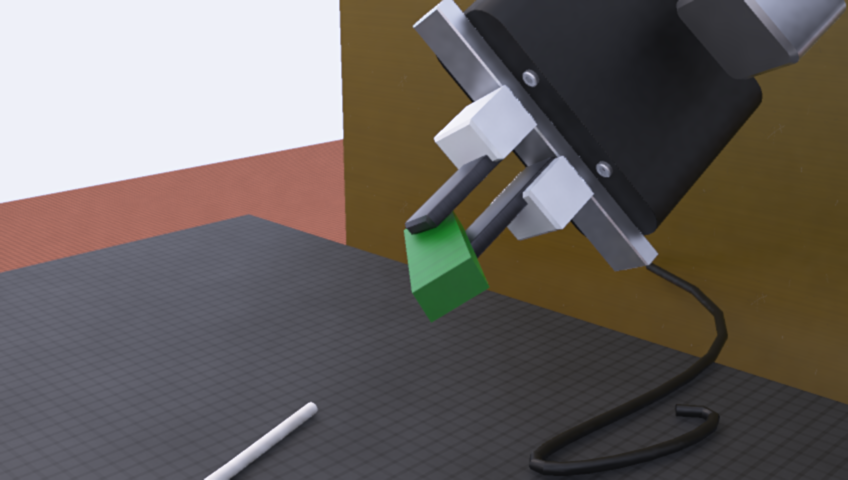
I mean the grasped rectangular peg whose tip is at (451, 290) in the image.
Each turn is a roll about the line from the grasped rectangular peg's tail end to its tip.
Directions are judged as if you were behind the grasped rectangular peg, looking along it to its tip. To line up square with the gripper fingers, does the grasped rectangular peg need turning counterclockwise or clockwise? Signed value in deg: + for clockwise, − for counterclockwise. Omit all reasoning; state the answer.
9
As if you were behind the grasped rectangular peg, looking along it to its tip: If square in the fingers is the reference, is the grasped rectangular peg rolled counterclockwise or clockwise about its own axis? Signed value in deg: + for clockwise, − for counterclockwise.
-9
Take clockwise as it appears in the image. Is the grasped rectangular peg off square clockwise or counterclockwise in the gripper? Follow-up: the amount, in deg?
9° clockwise
